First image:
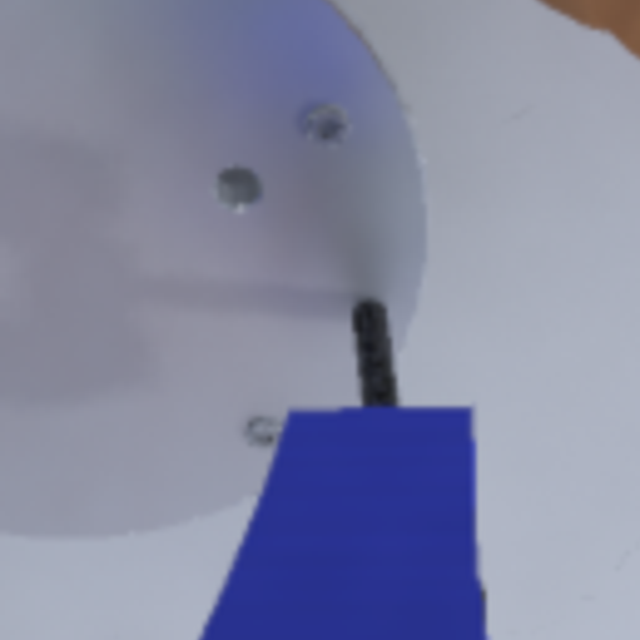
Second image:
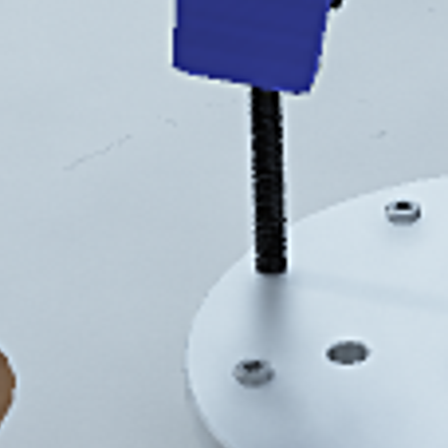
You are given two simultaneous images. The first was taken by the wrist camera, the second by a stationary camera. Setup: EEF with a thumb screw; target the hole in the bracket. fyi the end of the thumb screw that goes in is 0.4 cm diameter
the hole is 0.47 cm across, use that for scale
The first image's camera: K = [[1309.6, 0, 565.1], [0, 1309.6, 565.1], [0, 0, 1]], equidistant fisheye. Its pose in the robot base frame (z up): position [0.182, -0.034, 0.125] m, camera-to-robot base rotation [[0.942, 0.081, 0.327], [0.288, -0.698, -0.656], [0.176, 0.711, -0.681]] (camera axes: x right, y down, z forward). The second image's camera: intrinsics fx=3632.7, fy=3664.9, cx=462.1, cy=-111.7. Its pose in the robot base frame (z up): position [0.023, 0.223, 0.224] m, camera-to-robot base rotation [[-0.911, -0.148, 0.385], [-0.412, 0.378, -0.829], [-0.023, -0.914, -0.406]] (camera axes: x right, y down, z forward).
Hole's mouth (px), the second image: [348, 352]
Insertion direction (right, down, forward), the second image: [0.02, 0.91, 0.41]
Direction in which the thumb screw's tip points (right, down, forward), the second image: [0.02, 0.96, 0.29]
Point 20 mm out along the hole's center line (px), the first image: [232, 295]

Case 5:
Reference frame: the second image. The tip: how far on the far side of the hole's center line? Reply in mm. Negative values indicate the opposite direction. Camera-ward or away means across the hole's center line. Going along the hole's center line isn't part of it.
19

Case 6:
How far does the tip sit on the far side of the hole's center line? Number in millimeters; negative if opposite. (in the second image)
19

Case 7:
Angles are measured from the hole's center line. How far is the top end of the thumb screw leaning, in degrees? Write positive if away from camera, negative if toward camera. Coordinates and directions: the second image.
+6.8°
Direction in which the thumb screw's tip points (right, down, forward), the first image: [-0.18, -0.79, 0.59]
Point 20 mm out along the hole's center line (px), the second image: [341, 198]
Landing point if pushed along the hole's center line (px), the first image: [368, 309]
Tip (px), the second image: [271, 270]
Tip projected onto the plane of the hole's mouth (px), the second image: [271, 272]
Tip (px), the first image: [369, 311]
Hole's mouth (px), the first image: [237, 188]
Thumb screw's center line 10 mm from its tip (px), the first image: [376, 373]

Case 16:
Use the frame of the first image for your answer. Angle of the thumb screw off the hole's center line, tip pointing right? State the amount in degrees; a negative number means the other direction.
-1.1

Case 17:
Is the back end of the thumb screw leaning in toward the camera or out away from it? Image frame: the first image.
away
